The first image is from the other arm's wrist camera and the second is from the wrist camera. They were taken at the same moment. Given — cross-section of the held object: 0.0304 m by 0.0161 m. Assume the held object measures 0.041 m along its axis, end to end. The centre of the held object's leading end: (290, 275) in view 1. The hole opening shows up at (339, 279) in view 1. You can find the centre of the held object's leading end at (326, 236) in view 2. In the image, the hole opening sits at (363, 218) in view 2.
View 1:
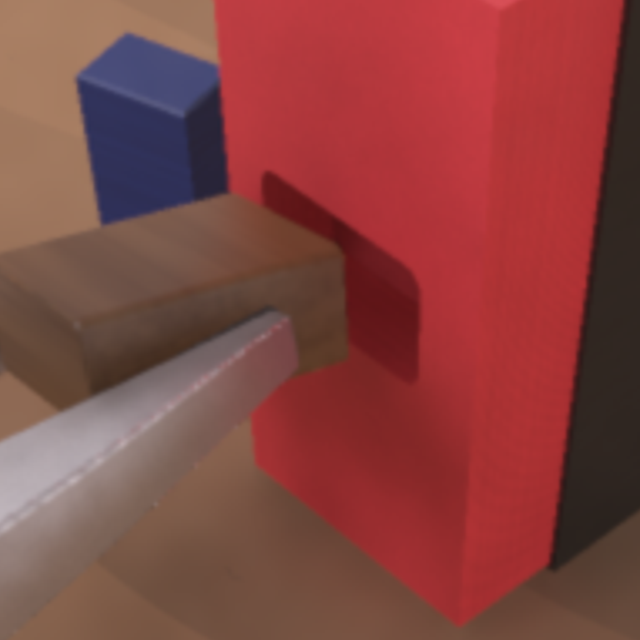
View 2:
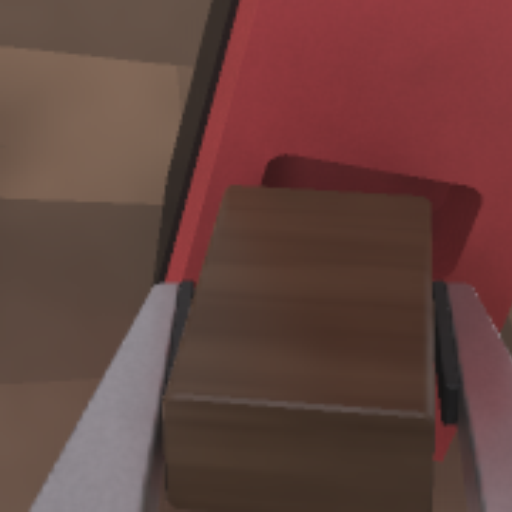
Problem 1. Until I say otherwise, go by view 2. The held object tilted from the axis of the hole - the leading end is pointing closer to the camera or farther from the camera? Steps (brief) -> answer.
If it were straight, the held object would be seen about 45° from end-on
It's seen about 36° from end-on
Its rear end leans 45 - 36 = 9° closer to the camera, so its leading end points farther from the camera
Answer: Farther
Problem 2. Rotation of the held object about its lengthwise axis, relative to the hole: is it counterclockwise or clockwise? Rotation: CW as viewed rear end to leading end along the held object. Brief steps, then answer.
Across its leading end, its midline runs from (225, 230) to (429, 243)
Matched to the hole, that would run from (227, 208) to (425, 264)
So it's rolled about 14° counterclockwise
Answer: Counterclockwise
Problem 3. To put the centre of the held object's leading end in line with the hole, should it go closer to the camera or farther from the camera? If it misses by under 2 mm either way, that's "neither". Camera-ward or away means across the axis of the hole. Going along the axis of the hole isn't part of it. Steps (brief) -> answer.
View 2: leading end at (326, 236), hole at (363, 218)
View 1: leading end at (290, 275), hole at (339, 279)
Let g be the gap along the axis, d the offset away from view 2's camera, and s the offset to the right in view 2
s ≈ -5.8 mm
In view 2 it looks 2.0 mm out along the axis: 0.7 g + 0.71 d + 0.02 s = 2.0
In view 1 it looks -3.8 mm across the axis (down is positive): 0.9 d + 0.44 s = -3.8
Solving: g = 4.4 mm, d = -1.4 mm
Answer: neither
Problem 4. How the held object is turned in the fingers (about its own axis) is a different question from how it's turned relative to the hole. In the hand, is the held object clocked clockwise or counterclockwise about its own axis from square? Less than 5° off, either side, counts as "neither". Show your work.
Across its leading end, its midline runs from (225, 230) to (429, 243)
Square in the fingers, that would run from (225, 230) to (429, 242)
So it's rolled about 0°
Answer: neither
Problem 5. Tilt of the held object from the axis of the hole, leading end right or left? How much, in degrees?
6° right
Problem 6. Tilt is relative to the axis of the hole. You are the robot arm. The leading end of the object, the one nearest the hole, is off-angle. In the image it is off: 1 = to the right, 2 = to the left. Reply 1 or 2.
1
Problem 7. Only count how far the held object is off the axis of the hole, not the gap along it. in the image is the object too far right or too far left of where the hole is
too far left
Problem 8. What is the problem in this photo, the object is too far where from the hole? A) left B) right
A
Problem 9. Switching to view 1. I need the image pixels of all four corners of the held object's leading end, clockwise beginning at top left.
(231, 189), (344, 247), (351, 363), (243, 300)
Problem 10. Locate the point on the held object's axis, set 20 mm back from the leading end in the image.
(170, 309)
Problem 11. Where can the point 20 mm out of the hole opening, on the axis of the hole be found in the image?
(235, 341)
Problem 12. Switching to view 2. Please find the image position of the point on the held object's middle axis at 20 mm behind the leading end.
(314, 332)
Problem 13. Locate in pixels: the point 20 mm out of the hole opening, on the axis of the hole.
(374, 328)
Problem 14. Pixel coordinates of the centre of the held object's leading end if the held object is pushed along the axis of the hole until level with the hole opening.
(325, 214)
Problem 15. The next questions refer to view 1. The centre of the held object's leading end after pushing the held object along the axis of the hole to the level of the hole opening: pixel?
(312, 262)
